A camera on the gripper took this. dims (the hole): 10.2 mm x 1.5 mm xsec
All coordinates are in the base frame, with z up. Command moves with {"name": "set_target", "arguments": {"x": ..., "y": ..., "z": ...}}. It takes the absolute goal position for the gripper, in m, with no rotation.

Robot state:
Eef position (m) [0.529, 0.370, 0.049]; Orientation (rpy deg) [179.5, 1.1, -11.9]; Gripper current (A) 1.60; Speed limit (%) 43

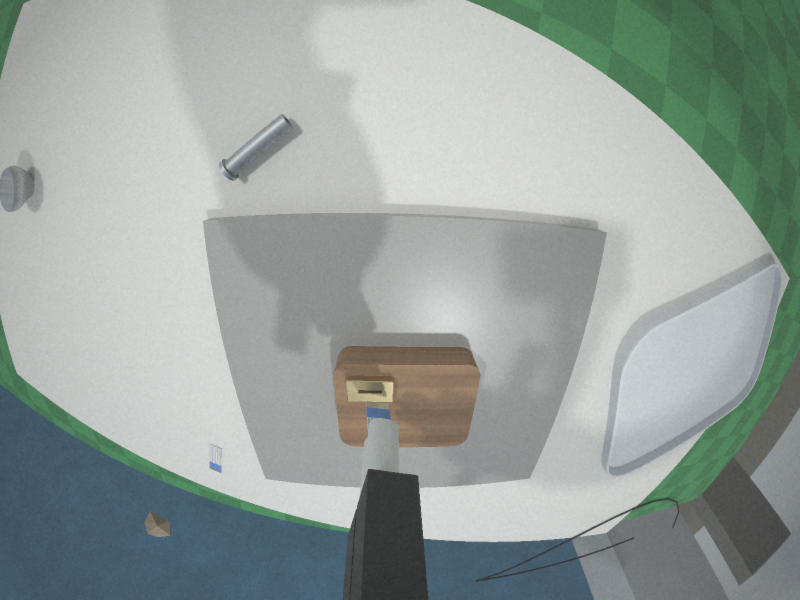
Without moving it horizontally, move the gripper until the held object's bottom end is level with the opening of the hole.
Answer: {"name": "set_target", "arguments": {"x": 0.529, "y": 0.370, "z": 0.045}}
